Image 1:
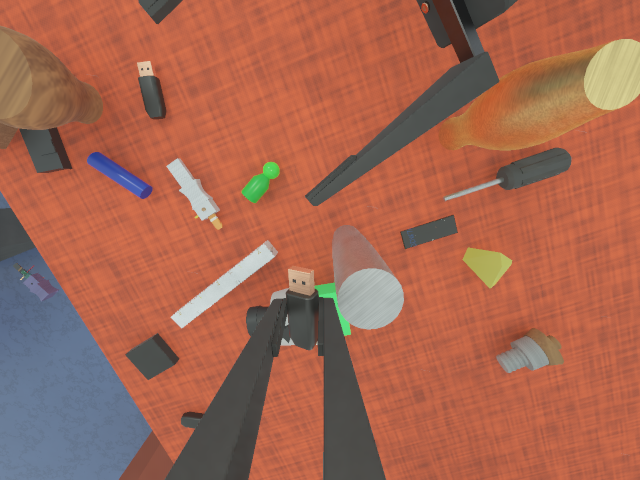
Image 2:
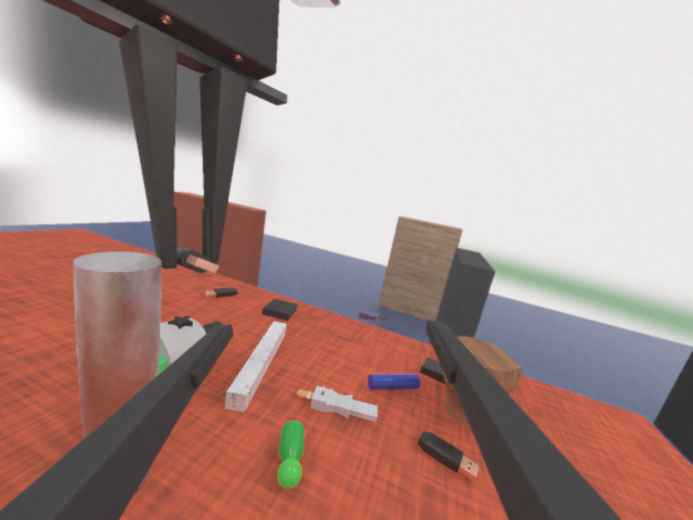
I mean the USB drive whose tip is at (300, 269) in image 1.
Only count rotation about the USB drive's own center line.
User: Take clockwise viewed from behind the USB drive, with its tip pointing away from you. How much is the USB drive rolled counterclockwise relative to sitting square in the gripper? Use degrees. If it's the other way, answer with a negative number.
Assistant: 26
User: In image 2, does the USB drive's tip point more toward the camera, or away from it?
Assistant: Toward
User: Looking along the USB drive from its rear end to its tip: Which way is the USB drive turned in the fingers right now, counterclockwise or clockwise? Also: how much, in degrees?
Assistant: Counterclockwise, 26°
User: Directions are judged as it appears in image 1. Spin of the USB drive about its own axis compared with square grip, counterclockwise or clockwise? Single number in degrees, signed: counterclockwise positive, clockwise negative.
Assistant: -26
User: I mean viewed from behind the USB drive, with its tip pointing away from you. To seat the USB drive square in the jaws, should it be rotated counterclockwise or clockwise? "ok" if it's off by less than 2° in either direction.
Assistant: Clockwise
